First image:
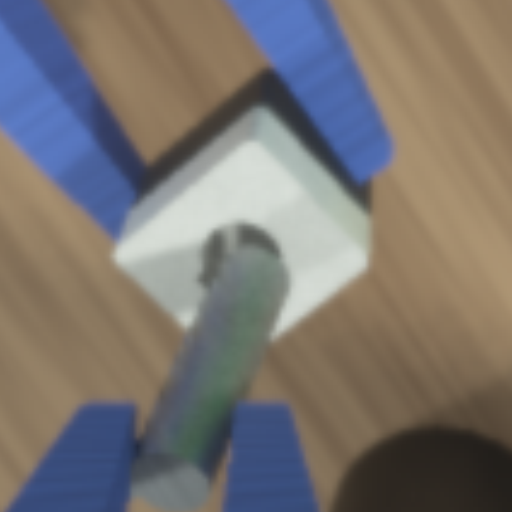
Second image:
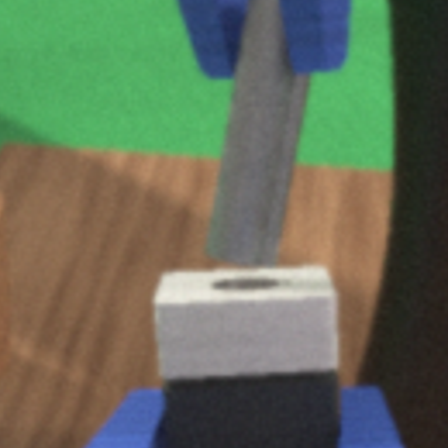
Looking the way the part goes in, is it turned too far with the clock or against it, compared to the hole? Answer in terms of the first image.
With it

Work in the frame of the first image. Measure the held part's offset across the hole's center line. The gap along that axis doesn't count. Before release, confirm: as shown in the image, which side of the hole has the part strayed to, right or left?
Right

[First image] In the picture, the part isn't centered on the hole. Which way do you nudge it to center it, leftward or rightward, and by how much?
Leftward, 2.0 mm

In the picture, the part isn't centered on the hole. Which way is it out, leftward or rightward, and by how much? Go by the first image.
Rightward, 2.0 mm

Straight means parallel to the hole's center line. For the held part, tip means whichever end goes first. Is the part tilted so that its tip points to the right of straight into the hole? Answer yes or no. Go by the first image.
yes

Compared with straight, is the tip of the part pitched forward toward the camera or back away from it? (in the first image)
The tip is pitched forward toward the camera.

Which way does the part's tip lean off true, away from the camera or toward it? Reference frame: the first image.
Toward

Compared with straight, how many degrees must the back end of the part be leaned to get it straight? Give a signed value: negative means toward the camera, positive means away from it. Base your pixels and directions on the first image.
-11.3°
